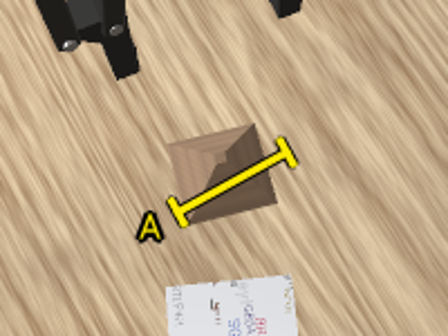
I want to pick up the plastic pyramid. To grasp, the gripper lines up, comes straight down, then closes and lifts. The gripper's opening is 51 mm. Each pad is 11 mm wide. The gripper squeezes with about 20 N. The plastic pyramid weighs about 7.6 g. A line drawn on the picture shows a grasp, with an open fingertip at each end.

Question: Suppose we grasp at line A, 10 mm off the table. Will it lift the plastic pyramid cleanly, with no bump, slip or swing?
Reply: No
